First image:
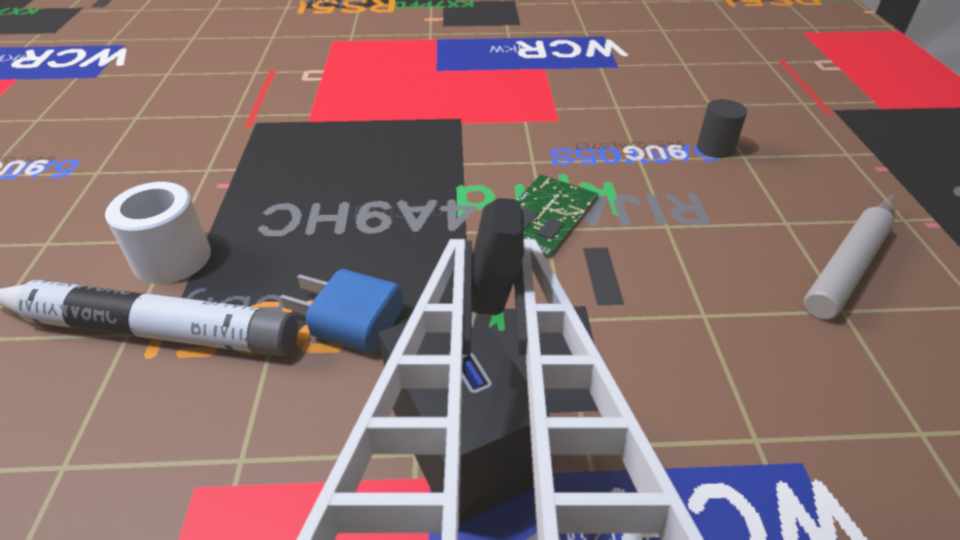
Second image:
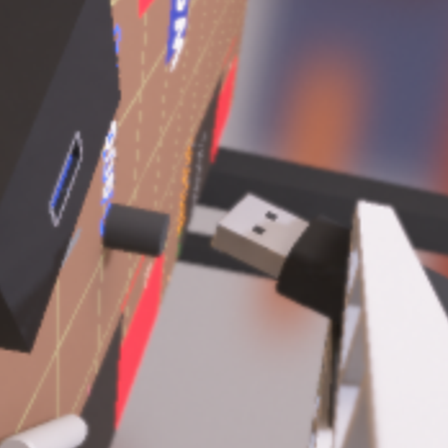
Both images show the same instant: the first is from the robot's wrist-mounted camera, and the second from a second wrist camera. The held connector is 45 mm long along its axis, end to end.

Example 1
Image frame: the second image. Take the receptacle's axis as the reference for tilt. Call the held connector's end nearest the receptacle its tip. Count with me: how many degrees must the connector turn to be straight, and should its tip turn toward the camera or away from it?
10 degrees, toward the camera.

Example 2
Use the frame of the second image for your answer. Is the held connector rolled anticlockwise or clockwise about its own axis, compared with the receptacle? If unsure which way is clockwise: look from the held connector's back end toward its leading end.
Clockwise

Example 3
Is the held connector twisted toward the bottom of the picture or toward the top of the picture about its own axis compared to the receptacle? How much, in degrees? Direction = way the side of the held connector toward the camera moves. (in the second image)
27 deg up

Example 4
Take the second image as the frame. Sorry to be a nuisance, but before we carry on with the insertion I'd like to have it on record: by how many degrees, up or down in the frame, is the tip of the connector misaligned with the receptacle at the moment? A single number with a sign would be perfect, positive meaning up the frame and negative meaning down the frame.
+15°

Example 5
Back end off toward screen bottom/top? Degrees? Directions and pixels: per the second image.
Toward screen bottom, 15°

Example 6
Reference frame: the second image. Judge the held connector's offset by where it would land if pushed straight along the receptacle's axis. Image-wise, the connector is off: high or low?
Low

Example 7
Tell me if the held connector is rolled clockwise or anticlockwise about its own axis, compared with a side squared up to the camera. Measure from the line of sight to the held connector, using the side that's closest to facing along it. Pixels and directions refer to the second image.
Anticlockwise

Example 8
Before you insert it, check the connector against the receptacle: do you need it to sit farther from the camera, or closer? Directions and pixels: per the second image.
Closer

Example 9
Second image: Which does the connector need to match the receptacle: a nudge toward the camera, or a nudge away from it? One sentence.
It needs a nudge toward the camera.
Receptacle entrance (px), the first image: (471, 372)
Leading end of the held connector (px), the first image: (480, 310)
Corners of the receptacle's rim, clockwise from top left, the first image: (455, 360), (470, 354), (489, 384), (473, 390)
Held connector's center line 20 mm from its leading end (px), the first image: (490, 273)
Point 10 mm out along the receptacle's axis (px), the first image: (471, 350)
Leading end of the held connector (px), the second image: (229, 218)
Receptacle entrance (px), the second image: (66, 178)
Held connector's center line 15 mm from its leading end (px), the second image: (312, 259)
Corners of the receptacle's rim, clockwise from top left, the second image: (76, 135), (80, 155), (56, 222), (51, 203)
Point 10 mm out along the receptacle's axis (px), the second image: (133, 191)
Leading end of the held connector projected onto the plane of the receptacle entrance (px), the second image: (70, 186)
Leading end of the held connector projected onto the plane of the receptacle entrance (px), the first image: (480, 366)
